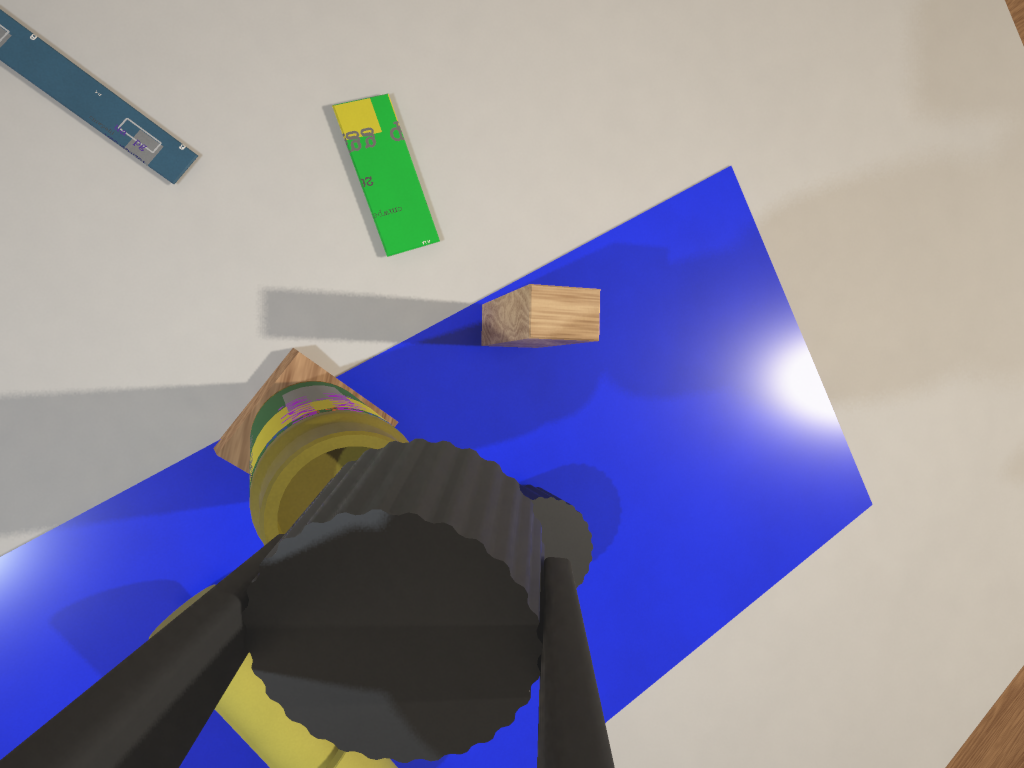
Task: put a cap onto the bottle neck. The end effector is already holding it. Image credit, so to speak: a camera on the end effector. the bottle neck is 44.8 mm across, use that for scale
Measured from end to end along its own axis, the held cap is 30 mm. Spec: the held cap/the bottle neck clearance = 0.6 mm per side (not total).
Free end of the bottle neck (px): (351, 513)
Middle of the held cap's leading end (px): (427, 547)
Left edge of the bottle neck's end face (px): (263, 526)
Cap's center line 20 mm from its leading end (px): (405, 606)
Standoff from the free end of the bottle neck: 35.1 mm
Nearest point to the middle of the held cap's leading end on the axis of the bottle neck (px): (378, 565)
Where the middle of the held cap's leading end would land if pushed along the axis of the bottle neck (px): (392, 500)
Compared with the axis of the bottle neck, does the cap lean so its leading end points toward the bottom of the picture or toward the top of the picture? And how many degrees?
9 degrees up
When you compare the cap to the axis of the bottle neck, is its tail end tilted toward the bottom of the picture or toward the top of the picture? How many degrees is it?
9 degrees down
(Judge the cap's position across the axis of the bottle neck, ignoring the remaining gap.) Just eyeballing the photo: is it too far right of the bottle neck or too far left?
It's too far right.
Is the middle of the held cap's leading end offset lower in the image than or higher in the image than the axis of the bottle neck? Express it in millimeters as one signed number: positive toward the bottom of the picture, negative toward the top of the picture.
-2.1
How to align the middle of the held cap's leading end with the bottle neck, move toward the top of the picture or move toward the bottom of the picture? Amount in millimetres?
2.1 mm down
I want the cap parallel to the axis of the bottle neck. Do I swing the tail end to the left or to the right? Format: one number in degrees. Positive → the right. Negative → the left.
27
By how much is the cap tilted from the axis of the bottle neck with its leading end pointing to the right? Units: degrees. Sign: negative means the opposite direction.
27
